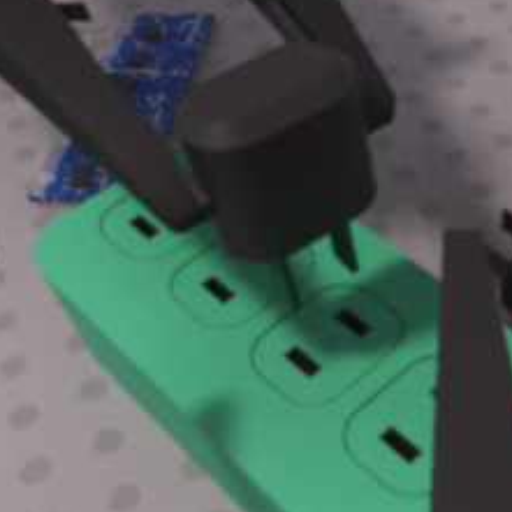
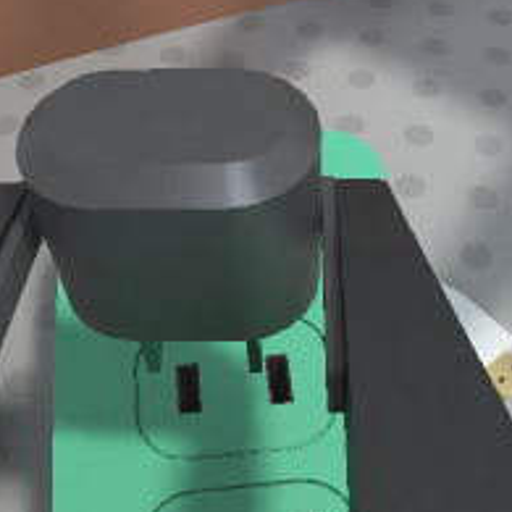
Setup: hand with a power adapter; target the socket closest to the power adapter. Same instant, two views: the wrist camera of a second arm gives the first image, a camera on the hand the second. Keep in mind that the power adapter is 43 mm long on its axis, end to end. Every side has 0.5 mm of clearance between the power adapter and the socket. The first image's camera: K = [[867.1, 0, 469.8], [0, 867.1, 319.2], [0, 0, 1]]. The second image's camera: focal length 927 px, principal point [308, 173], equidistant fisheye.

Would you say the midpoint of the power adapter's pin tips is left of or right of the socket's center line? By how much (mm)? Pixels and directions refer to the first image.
1.0 mm right
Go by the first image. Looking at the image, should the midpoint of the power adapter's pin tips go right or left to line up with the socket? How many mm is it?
1.0 mm left
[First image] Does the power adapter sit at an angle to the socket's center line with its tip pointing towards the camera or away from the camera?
Towards
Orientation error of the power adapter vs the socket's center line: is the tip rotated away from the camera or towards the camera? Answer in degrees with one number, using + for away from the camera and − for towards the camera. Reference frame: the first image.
-2
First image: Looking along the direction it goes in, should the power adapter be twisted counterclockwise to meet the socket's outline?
Yes.
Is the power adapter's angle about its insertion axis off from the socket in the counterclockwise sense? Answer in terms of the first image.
No.
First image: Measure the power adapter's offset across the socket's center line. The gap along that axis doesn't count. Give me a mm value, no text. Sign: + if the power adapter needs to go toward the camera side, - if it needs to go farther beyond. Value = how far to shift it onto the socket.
3.7
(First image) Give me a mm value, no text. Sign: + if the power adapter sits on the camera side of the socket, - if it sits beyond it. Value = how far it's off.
-3.7
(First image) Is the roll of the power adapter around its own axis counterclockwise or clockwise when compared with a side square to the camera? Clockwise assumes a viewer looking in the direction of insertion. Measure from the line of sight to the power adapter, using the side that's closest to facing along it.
Counterclockwise
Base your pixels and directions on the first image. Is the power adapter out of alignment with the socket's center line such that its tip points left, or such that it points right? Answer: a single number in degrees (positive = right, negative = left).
+1
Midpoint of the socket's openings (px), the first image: [328, 341]
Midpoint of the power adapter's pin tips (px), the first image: [318, 281]
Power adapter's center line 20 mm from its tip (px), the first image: [295, 199]
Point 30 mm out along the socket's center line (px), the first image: [299, 232]
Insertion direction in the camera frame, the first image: [0.03, 0.62, 0.78]
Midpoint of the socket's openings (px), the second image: [233, 383]
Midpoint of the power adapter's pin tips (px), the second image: [206, 352]
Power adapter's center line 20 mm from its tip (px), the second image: [189, 263]
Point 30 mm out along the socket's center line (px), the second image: [214, 253]
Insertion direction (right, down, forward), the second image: [0.01, 0.68, 0.74]
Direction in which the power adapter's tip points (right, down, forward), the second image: [0.00, 0.65, 0.76]
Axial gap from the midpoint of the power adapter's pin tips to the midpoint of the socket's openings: 13.2 mm
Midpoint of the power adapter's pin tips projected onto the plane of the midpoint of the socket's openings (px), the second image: [215, 402]
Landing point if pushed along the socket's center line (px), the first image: [329, 326]
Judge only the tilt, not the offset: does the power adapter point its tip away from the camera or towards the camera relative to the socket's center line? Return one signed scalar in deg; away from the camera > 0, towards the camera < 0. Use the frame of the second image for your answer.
+2
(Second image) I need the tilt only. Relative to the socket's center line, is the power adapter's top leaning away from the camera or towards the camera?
Towards
